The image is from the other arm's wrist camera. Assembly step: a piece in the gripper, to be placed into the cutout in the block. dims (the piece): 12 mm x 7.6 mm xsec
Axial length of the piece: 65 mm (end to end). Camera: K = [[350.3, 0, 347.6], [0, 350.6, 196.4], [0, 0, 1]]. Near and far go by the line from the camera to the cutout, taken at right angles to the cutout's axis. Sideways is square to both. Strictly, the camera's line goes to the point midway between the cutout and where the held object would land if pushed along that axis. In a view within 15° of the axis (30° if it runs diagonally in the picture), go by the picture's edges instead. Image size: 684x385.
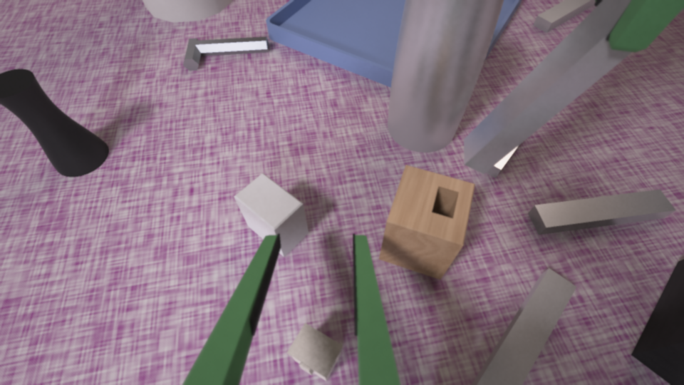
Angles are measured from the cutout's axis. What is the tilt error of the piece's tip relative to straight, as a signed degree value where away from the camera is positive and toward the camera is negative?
-11°
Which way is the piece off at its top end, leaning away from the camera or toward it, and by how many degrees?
Away from the camera, 11°
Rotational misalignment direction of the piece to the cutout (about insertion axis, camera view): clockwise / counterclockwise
counterclockwise
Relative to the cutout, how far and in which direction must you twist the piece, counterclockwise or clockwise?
Twist it 8° clockwise.
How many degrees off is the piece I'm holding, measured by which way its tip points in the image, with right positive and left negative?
-19°
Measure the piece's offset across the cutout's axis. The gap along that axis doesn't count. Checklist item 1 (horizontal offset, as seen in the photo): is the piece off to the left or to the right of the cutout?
Right
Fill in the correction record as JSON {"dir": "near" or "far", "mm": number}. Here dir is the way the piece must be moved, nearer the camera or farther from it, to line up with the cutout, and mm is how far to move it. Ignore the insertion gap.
{"dir": "near", "mm": 5}
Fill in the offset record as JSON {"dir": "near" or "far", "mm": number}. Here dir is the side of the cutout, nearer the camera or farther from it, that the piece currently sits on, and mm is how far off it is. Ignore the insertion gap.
{"dir": "far", "mm": 5}
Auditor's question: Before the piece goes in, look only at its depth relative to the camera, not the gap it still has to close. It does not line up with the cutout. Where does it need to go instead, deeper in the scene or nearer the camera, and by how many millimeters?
Nearer the camera, 5 mm
